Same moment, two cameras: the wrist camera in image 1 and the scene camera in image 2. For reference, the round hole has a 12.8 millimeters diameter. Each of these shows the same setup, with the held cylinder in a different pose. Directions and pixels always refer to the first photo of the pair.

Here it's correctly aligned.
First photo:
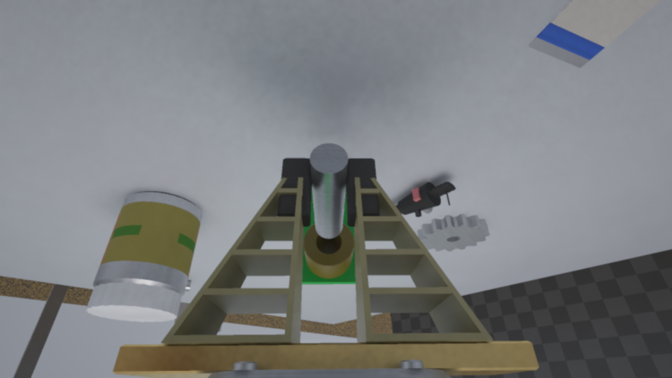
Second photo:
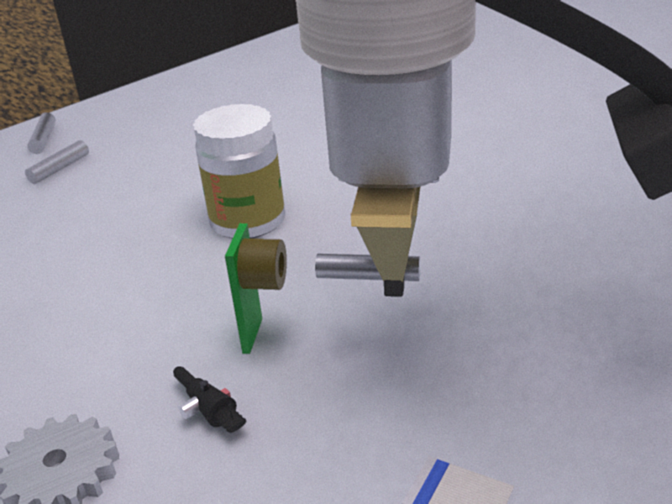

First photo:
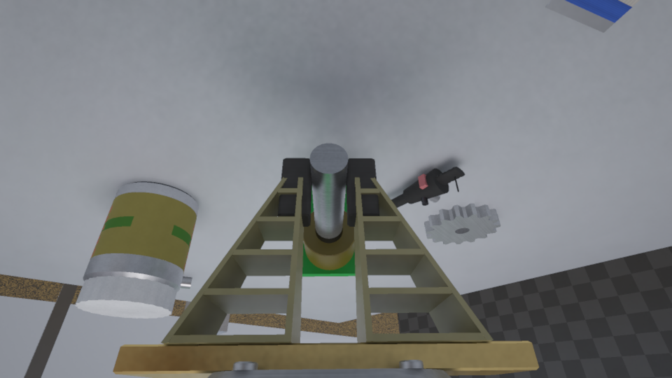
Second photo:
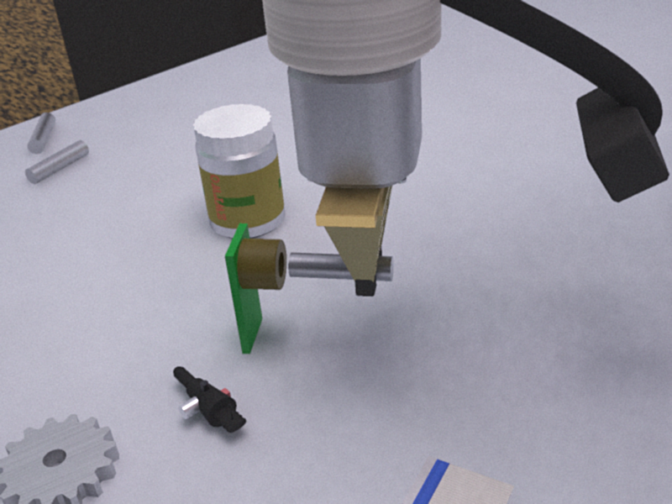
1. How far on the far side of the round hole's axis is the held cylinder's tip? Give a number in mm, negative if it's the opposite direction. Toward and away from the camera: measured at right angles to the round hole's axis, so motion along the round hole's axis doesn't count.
0

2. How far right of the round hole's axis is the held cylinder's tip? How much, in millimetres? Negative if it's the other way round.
0

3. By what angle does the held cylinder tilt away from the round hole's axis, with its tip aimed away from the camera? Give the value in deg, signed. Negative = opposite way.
0

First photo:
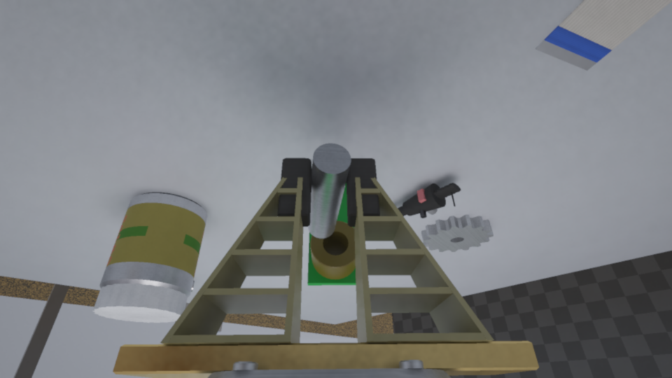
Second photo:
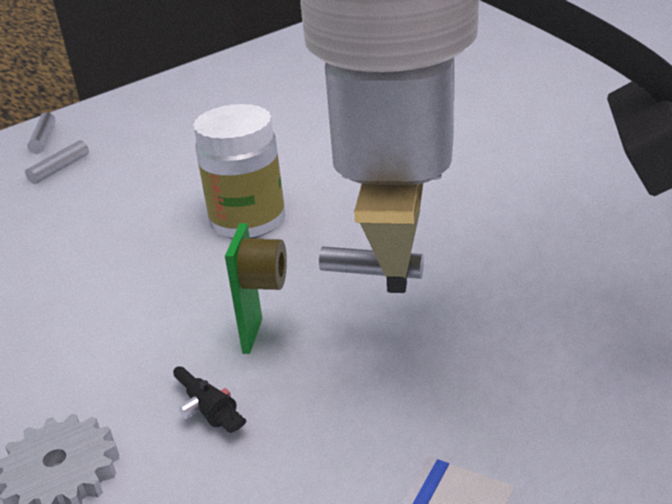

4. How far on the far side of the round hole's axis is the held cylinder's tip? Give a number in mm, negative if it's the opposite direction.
0

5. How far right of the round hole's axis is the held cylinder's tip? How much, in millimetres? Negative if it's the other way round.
-7

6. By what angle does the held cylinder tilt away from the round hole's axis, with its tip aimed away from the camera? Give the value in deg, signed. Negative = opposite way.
0

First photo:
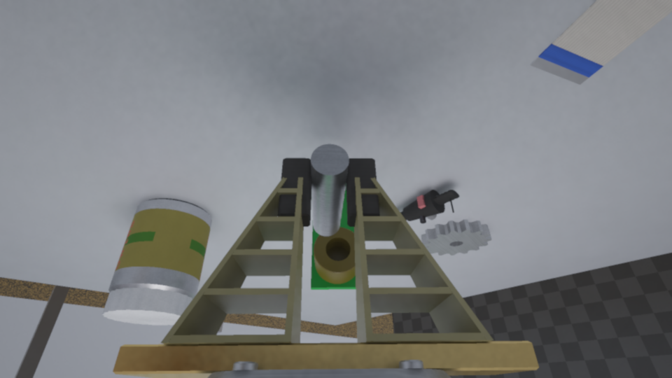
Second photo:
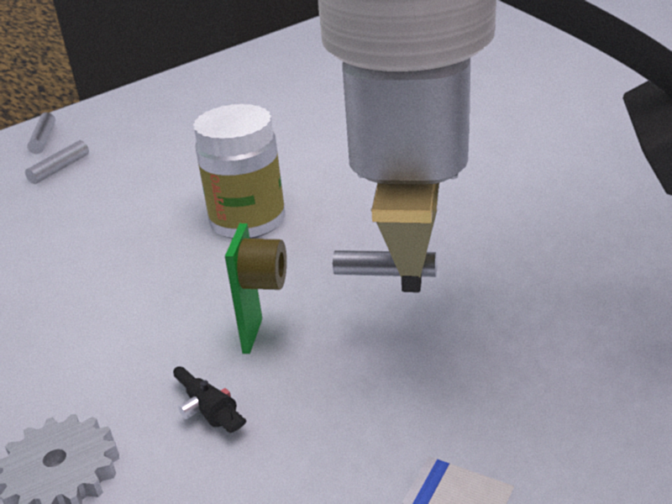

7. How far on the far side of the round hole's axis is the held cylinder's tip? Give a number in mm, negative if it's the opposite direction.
2

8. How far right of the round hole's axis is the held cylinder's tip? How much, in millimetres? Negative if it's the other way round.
-6

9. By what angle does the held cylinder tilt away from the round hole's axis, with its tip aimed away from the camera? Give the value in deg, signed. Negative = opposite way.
2

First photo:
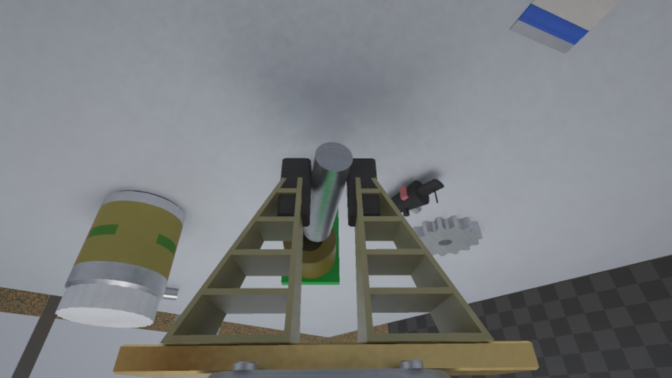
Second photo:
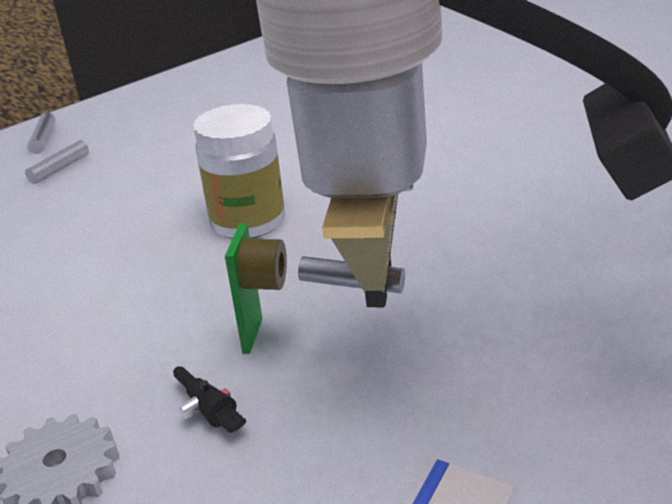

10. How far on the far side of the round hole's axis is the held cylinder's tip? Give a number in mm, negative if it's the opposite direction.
-1

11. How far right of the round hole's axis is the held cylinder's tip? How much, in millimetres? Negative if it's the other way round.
4

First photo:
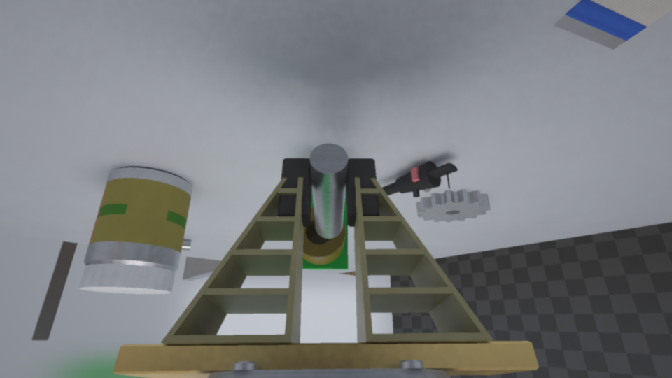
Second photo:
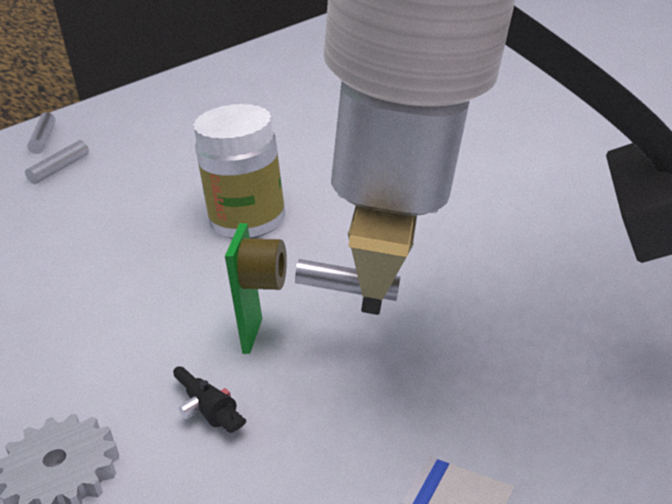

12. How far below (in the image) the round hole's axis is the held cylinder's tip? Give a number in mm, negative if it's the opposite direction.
0

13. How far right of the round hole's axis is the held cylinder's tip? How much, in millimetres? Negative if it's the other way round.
5

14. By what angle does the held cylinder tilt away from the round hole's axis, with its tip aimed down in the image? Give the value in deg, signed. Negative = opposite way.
10
